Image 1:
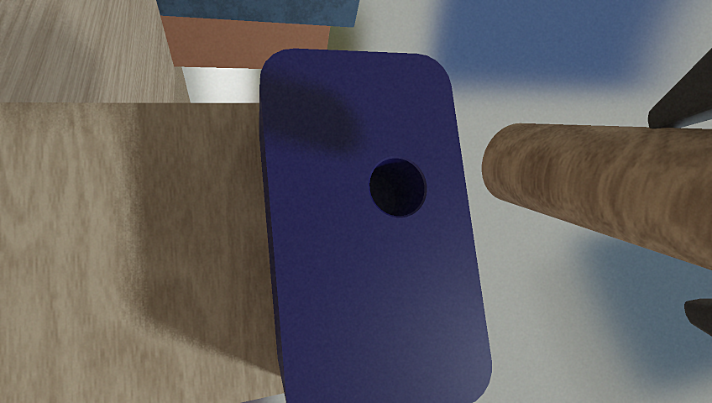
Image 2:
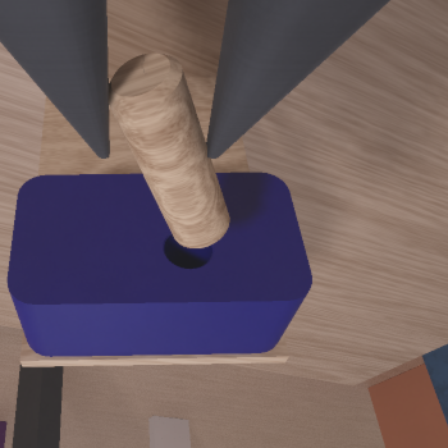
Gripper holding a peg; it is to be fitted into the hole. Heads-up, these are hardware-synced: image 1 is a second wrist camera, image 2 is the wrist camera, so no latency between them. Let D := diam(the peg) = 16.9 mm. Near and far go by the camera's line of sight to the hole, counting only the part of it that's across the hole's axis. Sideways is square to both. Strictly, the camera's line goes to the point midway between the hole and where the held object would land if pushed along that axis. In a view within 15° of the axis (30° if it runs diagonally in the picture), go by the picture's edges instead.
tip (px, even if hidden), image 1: (508, 162)
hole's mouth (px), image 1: (398, 186)
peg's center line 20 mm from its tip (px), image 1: (589, 176)
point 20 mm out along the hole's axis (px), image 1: (430, 171)
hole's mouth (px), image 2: (188, 247)
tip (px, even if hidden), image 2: (201, 227)
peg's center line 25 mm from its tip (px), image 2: (178, 170)
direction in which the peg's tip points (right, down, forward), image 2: [0.36, 0.50, 0.79]
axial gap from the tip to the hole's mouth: 29.5 mm
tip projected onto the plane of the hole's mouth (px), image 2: (190, 281)
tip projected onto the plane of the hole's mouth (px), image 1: (442, 185)
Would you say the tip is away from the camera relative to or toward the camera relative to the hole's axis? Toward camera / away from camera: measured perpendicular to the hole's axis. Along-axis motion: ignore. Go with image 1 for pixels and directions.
away
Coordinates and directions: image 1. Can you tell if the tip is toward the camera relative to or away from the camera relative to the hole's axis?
away
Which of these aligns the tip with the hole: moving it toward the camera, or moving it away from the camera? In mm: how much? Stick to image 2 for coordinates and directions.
away, 14.1 mm
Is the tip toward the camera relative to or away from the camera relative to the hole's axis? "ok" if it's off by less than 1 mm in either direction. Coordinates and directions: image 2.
toward
